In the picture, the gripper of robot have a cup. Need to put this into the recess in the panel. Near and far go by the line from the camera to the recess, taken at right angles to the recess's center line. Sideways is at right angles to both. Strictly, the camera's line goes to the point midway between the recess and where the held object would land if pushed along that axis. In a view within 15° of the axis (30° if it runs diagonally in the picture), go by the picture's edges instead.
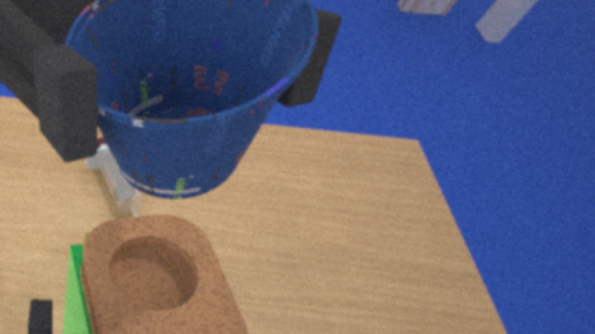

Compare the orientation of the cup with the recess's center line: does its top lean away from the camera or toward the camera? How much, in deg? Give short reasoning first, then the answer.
If it were straight, the cup would be seen about 51° from end-on
It's seen about 41° from end-on
Its top leans 51 - 41 = 10° toward the camera, so its leading end points away from the camera
Final answer: Toward, 10 degrees
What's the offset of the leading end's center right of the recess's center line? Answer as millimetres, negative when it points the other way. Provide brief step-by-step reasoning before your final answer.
Leading end at [176, 150], recess at [153, 271]
Gap along the axis ≈ 68.5 mm
Pushed straight in, it lands at [137, 268]
Its miss has a component of 16.0 px left
Scale that way ≈ 2.27 px/mm
Offset = 16.0 / 2.27 = 7.0 mm
Final answer: -7.0
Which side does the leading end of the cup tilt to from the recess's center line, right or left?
Right
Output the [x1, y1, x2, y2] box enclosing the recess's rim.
[109, 235, 198, 310]
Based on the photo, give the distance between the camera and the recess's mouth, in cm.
19.6 cm
